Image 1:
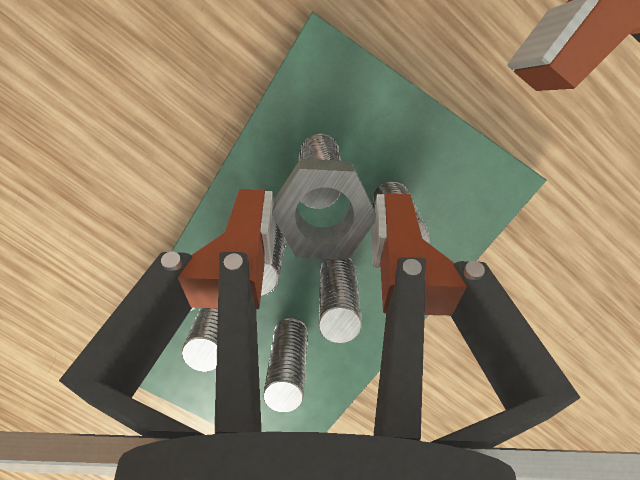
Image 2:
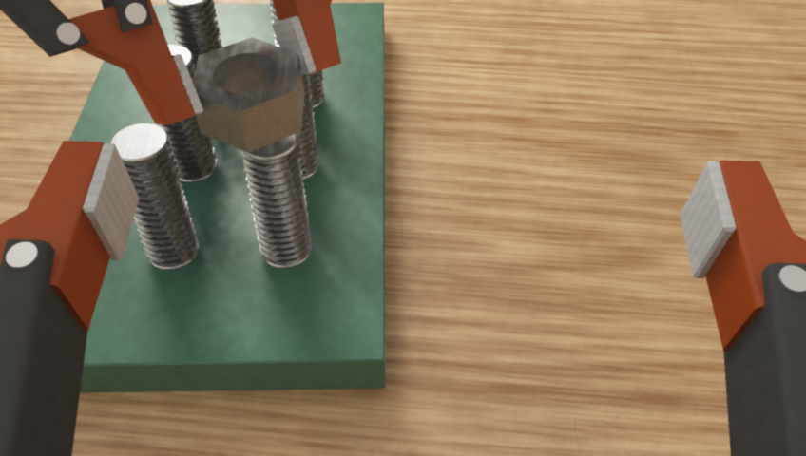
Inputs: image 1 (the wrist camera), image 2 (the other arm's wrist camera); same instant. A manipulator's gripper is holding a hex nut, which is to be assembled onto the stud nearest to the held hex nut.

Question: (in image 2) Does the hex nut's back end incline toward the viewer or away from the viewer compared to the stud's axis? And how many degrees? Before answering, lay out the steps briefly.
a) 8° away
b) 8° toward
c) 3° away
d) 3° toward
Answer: If it were straight, the hex nut would be seen about 53° from end-on
It's seen about 50° from end-on
Its back end leans 53 - 50 = 3° toward the viewer, so its leading end points away from the viewer
So: d

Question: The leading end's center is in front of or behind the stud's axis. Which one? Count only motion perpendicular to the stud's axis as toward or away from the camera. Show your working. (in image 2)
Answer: Image 2: leading end at (254, 114), stud at (268, 139)
Image 1: leading end at (323, 201), stud at (317, 186)
Let g be the gap along the axis, d the offset away from image 2's camera, and s the offset to the right in image 2
s ≈ -2.7 mm
In image 2 it looks 7.0 mm out along the axis: 0.78 g + 0.63 d + 0.01 s = 7.0
In image 1 it looks 4.6 mm out along the axis: 0.29 g + 0.91 d - 0.28 s = 4.6
Solving: g = 7.5 mm, d = 1.8 mm
So: behind

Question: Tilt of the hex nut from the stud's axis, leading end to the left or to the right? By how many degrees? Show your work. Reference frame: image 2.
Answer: Leading end at (254, 114)
10 mm back along its center line: (248, 84)
If it were straight, that would be at (248, 82)
The difference has a component of 0.9 px to the left
At about 4.01 px/mm, that's 0.9 / 4.01 = 0.2 mm
Its back end leans asin(0.2 / 10) = 1° that way, so its leading end points to the right
So: 1° right
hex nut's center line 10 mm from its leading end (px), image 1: (324, 212)
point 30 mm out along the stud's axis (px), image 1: (315, 220)
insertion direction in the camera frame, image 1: [0.02, -0.40, 0.92]
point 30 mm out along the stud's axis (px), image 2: (253, 42)
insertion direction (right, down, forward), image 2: [0.00, 0.69, 0.72]
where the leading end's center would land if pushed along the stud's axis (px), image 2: (258, 136)
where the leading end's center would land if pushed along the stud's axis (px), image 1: (323, 194)

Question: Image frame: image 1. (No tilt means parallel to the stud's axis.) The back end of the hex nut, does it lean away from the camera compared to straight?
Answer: No
